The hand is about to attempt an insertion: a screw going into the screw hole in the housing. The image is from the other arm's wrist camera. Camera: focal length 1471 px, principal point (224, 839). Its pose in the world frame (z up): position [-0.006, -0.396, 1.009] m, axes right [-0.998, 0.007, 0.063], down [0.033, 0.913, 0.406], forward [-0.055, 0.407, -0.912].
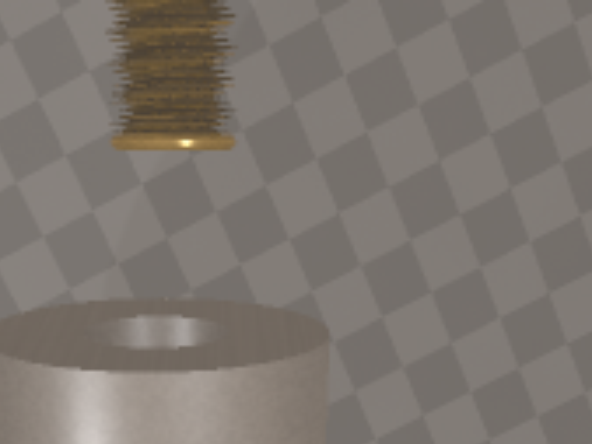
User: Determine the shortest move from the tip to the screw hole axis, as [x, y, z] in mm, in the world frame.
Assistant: [1.3, 0.2, 1.3]

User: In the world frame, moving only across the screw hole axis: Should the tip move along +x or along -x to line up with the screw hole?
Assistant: +x

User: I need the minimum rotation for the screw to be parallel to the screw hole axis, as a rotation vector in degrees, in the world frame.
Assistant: [-5, 0, 0]

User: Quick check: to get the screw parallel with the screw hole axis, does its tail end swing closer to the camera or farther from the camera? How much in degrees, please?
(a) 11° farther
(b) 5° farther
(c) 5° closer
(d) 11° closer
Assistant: c

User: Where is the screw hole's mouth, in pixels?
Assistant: (155, 331)

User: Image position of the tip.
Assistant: (173, 149)

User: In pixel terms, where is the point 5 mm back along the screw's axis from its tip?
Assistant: (171, 57)

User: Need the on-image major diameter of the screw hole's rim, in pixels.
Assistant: 147 px

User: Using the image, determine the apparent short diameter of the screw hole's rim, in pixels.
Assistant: 31 px

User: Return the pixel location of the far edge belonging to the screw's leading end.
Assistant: (172, 149)

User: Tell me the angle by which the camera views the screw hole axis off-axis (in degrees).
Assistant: 78°

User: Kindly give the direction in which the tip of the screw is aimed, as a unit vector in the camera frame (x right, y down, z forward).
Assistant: [0.00, 0.90, 0.43]

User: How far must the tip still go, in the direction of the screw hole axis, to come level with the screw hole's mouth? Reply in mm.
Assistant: 10 mm

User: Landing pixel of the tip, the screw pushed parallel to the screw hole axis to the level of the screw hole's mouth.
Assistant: (176, 326)

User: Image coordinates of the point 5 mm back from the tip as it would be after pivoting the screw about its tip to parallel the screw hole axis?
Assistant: (171, 57)
